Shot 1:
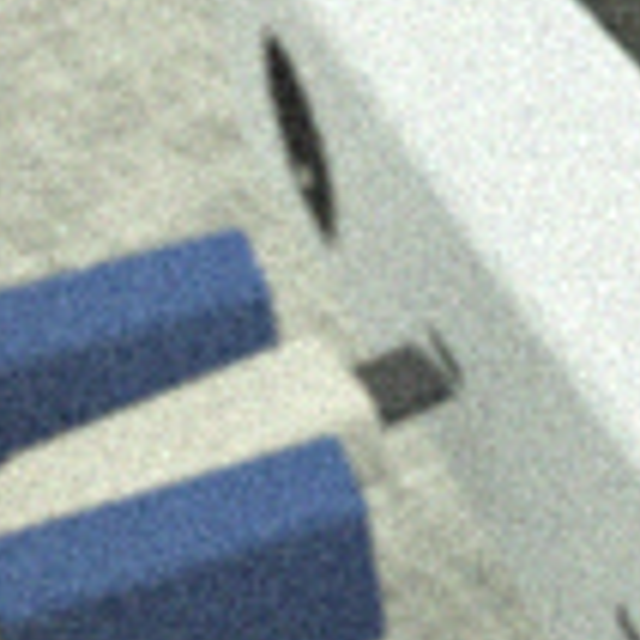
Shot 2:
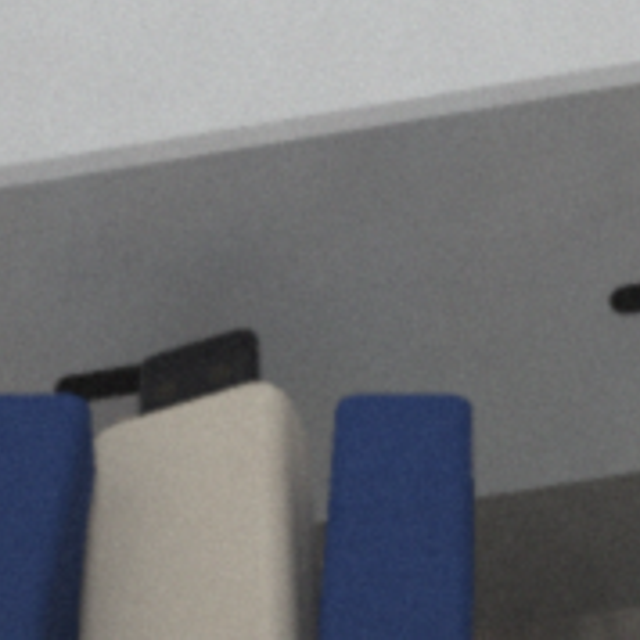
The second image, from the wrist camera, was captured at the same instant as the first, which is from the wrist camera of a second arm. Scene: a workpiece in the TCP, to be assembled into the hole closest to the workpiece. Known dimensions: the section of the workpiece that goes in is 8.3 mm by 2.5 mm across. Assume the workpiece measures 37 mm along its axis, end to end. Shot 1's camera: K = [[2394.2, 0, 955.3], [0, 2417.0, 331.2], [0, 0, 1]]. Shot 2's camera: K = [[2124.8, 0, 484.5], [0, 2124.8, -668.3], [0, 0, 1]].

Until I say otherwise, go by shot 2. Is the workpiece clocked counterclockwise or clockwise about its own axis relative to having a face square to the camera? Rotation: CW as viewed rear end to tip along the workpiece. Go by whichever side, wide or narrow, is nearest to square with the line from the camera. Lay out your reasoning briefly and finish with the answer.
Across its tip, its midline runs from (141, 369) to (257, 333)
Square to the camera, that would run from (138, 355) to (260, 347)
So it's rolled about 19° counterclockwise
So: Counterclockwise
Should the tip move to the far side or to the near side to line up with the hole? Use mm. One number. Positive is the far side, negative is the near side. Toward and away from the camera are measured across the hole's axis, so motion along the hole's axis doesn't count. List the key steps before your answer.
Shot 2: tip at (199, 351), hole at (114, 382)
Shot 1: tip at (434, 368), hole at (445, 356)
Let g be the gap along the axis, d the offset away from shot 2's camera, and s the offset to the right in shot 2
s ≈ 5.5 mm
In shot 2 it looks -2.4 mm out along the axis: 0.75 g + 0.67 d - 0.01 s = -2.4
In shot 1 it looks 1.1 mm out along the axis: 0.98 g + 0.17 d - 0.12 s = 1.1
Solving: g = 3.0 mm, d = -6.8 mm
So: 6.8
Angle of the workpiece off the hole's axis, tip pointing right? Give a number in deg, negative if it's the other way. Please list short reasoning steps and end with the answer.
Tip at (199, 351)
10 mm back along its center line: (200, 484)
If it were straight, that would be at (185, 481)
The difference has a component of 15.4 px right
At about 15.93 px/mm, that's 15.4 / 15.93 = 1.0 mm
Its rear end leans asin(1.0 / 10) = 6° that way, so its tip points left
So: -6
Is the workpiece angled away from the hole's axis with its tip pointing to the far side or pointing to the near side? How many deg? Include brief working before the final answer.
If it were straight, the workpiece would be seen about 47° from end-on
It's seen about 49° from end-on
Its rear end leans 49 - 47 = 2° to the far side, so its tip points to the near side
So: Near side, 2 deg
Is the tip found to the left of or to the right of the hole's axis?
Right
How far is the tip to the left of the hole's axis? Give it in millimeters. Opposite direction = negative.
-5.5
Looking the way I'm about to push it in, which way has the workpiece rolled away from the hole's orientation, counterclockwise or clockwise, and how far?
Counterclockwise, 6°.
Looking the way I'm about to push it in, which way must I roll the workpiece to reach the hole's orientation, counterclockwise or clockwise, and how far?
Clockwise, 6°.
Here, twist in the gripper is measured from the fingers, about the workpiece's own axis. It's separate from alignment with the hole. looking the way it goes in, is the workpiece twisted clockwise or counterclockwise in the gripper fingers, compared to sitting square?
counterclockwise
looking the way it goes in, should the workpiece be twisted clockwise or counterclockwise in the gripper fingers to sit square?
clockwise
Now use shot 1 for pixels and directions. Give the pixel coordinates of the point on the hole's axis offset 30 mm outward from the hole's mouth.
(75, 475)
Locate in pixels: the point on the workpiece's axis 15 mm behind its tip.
(253, 447)
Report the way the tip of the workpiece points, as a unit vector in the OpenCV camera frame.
[0.82, -0.38, 0.42]
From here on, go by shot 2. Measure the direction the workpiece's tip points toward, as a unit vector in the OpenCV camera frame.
[-0.12, -0.40, 0.91]
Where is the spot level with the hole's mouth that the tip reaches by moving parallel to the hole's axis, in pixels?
(203, 316)
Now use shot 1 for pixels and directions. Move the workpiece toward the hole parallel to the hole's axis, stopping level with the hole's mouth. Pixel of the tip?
(470, 357)
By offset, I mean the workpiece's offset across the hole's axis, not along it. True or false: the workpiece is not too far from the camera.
True
